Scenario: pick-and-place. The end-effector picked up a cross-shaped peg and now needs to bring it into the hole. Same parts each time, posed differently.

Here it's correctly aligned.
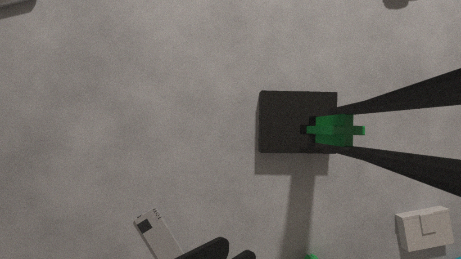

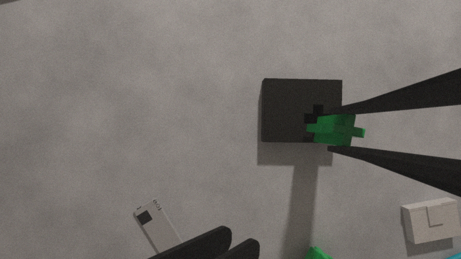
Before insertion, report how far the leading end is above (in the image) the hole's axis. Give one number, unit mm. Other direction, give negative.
-9
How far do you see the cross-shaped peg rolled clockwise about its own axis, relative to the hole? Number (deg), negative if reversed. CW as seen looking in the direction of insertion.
9
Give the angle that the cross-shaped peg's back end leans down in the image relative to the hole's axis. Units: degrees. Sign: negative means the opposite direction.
0
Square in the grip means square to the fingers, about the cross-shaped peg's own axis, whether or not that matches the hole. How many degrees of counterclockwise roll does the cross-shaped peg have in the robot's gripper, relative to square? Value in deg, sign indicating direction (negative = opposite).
-9
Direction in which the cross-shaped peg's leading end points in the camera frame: [-0.03, 0.00, 1.00]

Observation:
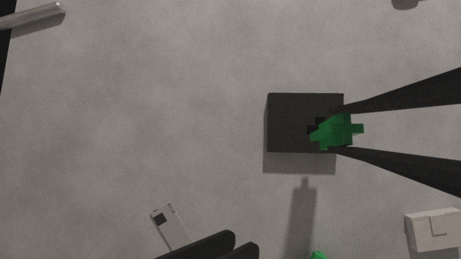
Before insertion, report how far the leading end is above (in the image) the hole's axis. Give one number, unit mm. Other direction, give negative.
-5
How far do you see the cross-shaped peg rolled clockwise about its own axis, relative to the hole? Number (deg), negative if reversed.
-1
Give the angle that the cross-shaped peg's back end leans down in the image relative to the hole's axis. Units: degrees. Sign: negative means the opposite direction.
-9
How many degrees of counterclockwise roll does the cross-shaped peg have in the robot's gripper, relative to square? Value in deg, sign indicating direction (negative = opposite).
1
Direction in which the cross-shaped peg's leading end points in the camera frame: [0.05, 0.15, 0.99]
